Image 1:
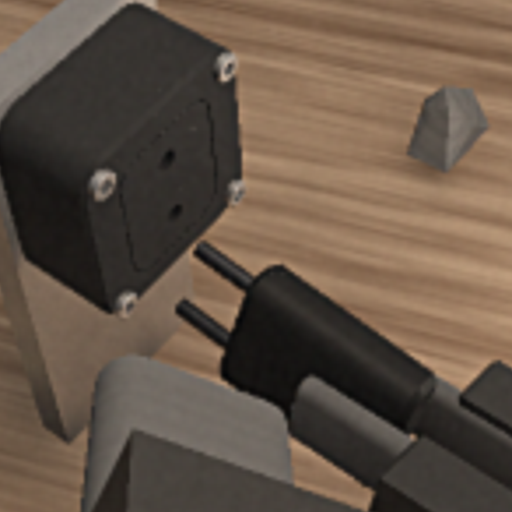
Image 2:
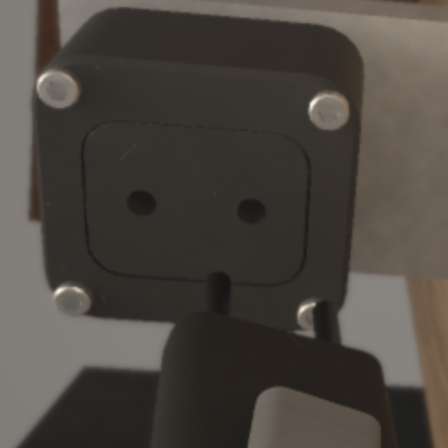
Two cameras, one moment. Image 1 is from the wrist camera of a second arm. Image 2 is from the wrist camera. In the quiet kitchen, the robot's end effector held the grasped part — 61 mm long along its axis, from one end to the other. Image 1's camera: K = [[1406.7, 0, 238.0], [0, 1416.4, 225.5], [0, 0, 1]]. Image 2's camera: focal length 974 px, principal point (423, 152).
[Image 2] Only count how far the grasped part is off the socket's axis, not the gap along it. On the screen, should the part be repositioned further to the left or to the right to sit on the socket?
It should be repositioned further to the left.
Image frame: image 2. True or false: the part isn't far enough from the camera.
False
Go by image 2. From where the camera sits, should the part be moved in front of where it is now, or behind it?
in front
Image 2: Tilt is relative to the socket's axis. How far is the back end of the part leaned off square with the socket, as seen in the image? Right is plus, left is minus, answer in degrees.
8°
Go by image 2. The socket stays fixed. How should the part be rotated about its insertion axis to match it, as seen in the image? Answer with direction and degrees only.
counterclockwise 18 degrees
